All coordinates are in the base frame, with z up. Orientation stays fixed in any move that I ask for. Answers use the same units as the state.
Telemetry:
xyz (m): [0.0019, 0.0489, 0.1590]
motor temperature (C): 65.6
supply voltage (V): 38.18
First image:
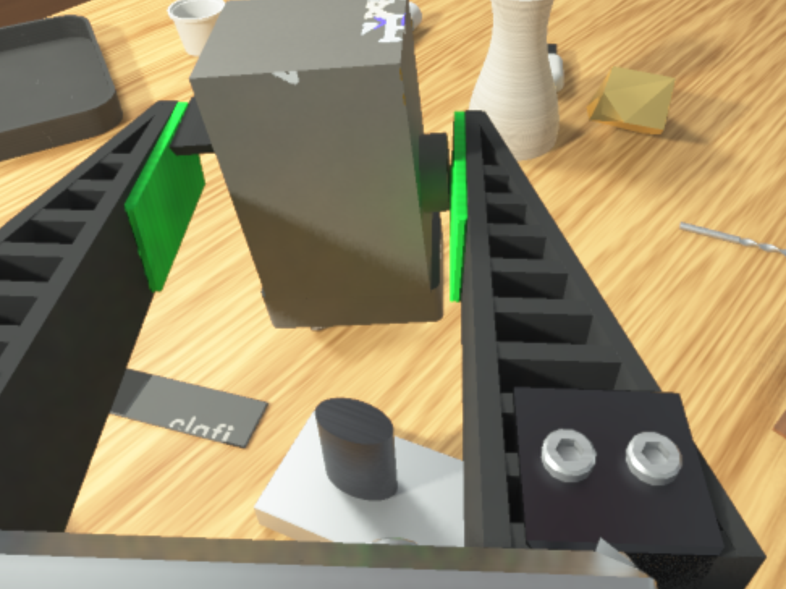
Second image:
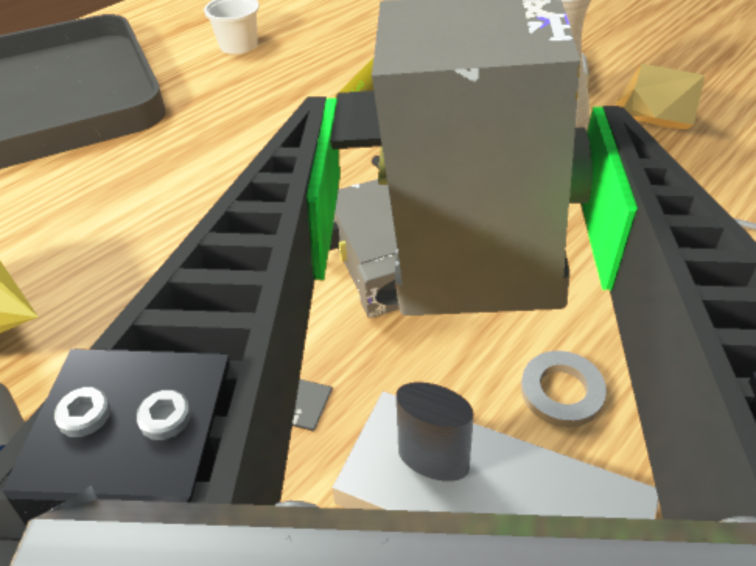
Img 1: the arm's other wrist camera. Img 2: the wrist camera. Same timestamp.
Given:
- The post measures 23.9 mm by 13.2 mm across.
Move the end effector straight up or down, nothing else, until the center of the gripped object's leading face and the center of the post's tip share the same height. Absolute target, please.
[0.0019, 0.0489, 0.0875]

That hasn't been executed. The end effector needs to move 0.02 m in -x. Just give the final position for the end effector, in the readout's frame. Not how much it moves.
[-0.0181, 0.0489, 0.1590]
